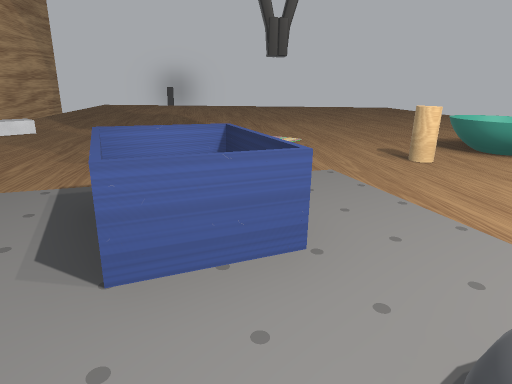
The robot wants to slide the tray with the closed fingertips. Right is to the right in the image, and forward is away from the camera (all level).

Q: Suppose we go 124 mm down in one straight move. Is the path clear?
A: No
